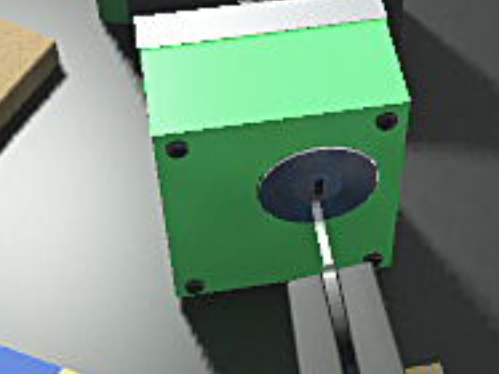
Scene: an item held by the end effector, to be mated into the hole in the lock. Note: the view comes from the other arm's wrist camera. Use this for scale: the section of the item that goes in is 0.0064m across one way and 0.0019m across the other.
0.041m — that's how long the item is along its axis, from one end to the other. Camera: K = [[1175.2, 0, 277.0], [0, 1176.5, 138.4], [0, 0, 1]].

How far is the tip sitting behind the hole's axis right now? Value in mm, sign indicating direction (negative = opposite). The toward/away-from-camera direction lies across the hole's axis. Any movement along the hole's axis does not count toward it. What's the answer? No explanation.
-5.5

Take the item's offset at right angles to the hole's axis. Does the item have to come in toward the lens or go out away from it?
out

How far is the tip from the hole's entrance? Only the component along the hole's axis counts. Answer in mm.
8.4 mm

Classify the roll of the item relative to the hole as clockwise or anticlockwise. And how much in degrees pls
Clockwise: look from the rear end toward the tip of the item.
Unclear from this view: probably between 7.0 degrees clockwise and 37.0 degrees anticlockwise. I'd look again from closer, or from another side.

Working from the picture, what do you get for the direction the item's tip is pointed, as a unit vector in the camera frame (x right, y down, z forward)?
[-0.17, -0.82, 0.55]

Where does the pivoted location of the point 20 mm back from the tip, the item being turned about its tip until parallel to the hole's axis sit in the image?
(331, 272)

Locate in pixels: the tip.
(315, 203)

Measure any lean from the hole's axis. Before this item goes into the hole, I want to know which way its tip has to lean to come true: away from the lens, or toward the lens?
Away from the lens

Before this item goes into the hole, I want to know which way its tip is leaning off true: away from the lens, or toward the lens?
Toward the lens

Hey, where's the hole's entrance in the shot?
(318, 187)

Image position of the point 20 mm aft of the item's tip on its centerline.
(331, 275)

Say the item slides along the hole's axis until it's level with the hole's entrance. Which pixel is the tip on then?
(309, 176)
